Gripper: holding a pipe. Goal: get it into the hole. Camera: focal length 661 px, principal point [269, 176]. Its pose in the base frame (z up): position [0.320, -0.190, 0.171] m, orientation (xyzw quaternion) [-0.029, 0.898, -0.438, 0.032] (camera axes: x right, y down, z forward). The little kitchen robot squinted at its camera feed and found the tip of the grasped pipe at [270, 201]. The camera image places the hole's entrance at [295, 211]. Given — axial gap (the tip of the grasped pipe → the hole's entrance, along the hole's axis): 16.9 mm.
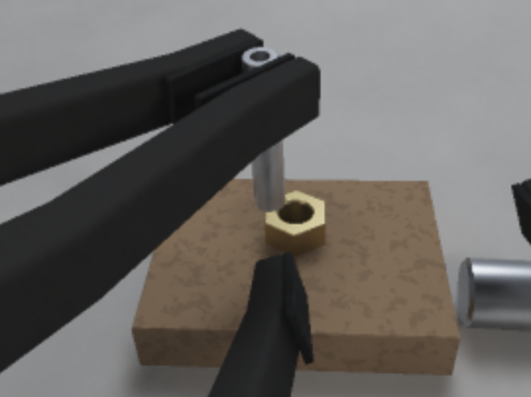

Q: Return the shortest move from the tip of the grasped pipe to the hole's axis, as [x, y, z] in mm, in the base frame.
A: [-6.7, -14.9, 0.0]
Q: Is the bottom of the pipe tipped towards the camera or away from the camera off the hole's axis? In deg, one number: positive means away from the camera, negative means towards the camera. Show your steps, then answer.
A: If it were straight, the pipe would be seen about 50° from end-on
It's seen about 47° from end-on
Its top leans 50 - 47 = 3° towards the camera, so its bottom points away from the camera
Answer: 3
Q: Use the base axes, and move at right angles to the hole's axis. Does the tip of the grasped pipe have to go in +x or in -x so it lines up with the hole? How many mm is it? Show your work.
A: Move right ≈ 7.9 mm, along [-1.00, -0.08, 0.00]
Move away from the camera ≈ 14.3 mm, along [0.08, -1.00, 0.00]
x: 7.9 × -1.0 + 14.3 × 0.08 = -6.8 mm
Answer: 6.8 mm -x
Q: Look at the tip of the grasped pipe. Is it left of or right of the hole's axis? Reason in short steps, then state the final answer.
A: Bottom at [270, 201], hole at [295, 211]
Gap along the axis ≈ 16.9 mm
Pushed straight in, it lands at [271, 242]
Its miss has a component of 24.4 px left
Scale that way ≈ 3.1 px/mm
Offset = 24.4 / 3.1 = 7.9 mm
Answer: Left
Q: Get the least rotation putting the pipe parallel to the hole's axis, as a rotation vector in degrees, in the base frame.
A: [3, -1, 0]
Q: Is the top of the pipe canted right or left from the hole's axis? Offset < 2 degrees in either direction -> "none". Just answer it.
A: none
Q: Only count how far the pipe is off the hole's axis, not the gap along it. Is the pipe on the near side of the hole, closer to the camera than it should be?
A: Yes
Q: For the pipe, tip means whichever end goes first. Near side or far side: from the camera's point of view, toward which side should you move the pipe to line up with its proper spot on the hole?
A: Far side
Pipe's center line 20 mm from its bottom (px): [266, 148]
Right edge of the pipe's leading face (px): [285, 200]
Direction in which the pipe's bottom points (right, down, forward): [0.05, 0.75, 0.65]
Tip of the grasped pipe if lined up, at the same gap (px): [295, 171]
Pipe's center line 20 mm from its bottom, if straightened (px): [268, 146]
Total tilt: 3 degrees
